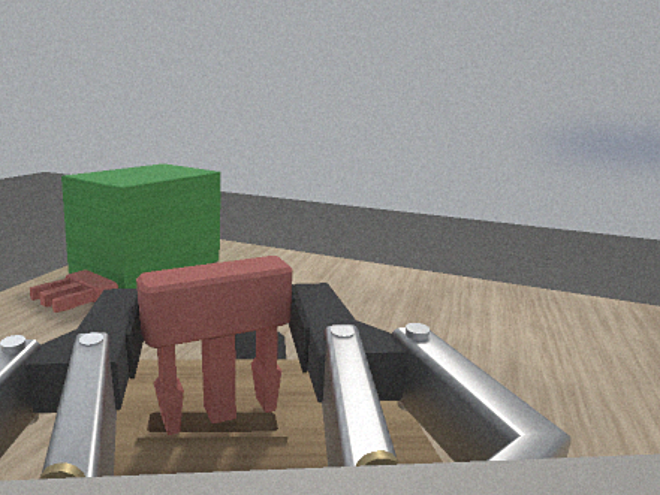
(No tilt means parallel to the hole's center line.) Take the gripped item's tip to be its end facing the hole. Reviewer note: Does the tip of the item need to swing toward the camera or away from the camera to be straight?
The tip needs to swing 3.3° toward the camera.

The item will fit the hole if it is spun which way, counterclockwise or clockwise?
clockwise

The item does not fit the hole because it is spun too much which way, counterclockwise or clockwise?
counterclockwise

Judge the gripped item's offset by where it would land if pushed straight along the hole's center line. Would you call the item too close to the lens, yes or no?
No

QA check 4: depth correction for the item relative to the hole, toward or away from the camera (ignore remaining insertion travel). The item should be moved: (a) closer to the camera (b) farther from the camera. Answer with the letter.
a

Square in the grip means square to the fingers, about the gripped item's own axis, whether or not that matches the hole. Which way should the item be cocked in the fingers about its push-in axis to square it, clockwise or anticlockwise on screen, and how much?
clockwise, 16.4°

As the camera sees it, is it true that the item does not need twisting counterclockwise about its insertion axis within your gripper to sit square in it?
Yes

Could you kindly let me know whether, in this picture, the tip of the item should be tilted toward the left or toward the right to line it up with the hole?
The tip should be tilted toward the left.

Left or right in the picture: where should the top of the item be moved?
Right

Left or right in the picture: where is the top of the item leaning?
Left

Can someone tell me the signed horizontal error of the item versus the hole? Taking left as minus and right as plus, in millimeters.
+1.8 mm

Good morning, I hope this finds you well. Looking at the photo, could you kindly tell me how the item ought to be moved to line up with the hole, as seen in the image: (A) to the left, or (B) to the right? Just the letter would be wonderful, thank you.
A
